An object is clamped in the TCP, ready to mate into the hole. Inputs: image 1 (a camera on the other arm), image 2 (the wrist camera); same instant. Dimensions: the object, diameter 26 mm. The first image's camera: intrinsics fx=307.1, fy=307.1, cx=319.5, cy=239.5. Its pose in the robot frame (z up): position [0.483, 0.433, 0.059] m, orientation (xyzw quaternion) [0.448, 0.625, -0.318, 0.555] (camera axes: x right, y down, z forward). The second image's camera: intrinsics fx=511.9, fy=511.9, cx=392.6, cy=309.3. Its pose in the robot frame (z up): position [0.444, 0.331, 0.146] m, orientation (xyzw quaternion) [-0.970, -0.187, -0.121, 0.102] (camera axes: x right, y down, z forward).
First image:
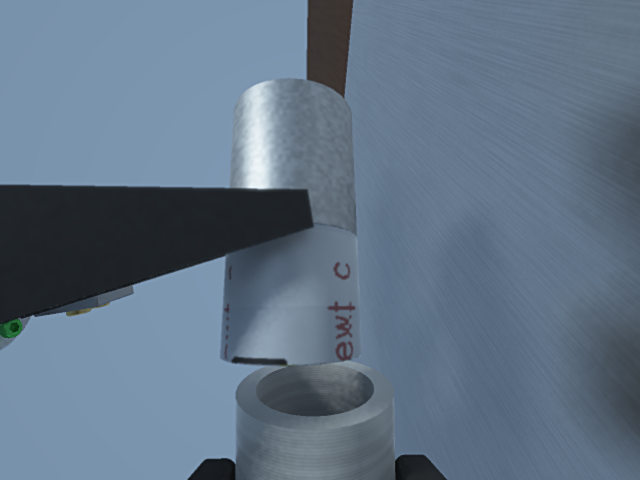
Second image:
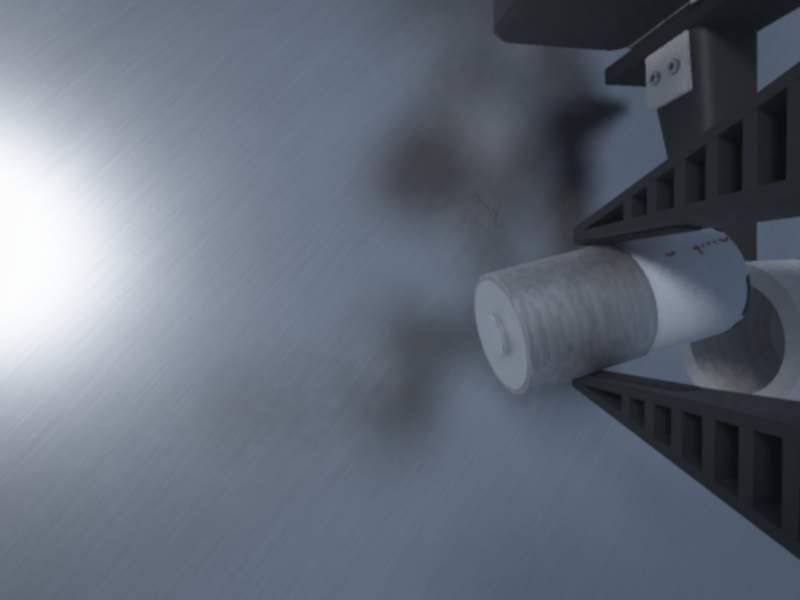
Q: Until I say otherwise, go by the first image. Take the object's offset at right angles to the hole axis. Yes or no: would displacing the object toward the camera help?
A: No
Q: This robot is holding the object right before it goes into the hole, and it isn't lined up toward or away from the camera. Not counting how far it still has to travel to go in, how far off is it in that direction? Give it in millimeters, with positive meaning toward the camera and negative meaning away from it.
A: +14.5 mm
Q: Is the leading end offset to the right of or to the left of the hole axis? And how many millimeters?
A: Left, 4.7 mm
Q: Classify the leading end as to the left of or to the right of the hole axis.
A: Left
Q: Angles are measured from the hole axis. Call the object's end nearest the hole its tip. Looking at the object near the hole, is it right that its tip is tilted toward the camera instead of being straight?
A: Yes
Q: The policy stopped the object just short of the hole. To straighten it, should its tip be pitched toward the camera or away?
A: Its tip should be pitched away from the camera.
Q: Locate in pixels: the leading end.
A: [292, 355]
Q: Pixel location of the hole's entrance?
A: [315, 384]
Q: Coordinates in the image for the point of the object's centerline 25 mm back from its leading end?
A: [293, 226]
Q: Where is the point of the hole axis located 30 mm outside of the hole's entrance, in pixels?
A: [314, 256]
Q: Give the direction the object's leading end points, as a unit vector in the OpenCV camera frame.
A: [0.01, 0.97, -0.23]
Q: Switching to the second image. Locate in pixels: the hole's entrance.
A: [731, 337]
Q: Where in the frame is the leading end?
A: [700, 277]
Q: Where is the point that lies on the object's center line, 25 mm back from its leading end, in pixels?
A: [603, 305]
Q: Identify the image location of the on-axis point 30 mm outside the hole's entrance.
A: [619, 345]
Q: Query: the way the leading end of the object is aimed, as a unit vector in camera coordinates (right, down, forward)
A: [0.95, -0.25, 0.18]
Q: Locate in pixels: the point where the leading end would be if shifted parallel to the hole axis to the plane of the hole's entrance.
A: [744, 275]
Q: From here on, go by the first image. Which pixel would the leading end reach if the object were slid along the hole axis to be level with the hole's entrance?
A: [292, 419]
